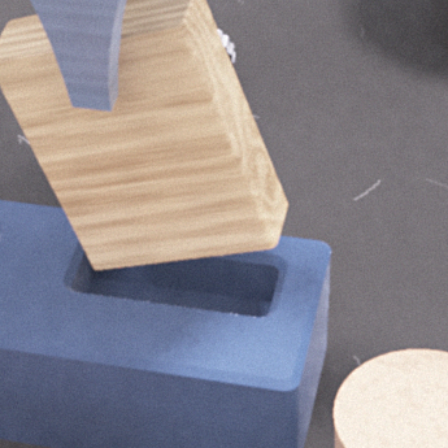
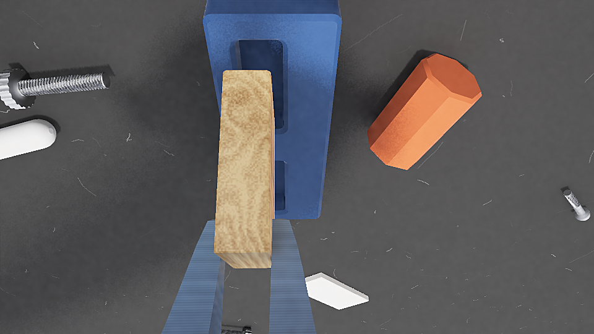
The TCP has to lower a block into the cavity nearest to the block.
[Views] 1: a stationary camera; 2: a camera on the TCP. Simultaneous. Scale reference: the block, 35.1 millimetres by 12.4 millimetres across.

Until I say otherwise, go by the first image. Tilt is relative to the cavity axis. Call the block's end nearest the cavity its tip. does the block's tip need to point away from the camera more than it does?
yes
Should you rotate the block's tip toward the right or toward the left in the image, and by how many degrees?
Toward the left, 18°
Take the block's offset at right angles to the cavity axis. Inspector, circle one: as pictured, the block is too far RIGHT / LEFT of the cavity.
Right
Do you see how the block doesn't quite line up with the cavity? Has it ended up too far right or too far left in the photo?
It's ended up too far right.
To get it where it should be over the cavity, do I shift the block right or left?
left
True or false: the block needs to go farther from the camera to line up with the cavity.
False
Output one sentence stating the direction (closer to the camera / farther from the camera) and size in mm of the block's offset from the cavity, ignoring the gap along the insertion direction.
The block is 1.8 mm farther from the camera.
